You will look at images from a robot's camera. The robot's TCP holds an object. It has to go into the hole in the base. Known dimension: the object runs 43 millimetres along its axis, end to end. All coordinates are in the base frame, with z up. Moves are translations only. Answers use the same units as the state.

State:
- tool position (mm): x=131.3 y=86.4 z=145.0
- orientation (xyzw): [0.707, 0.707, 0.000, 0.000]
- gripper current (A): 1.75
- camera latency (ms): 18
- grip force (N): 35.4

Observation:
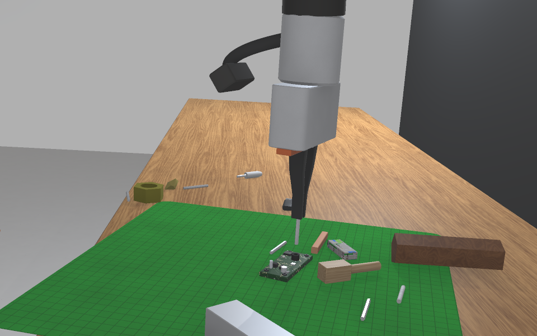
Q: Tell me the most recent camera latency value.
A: 18 ms
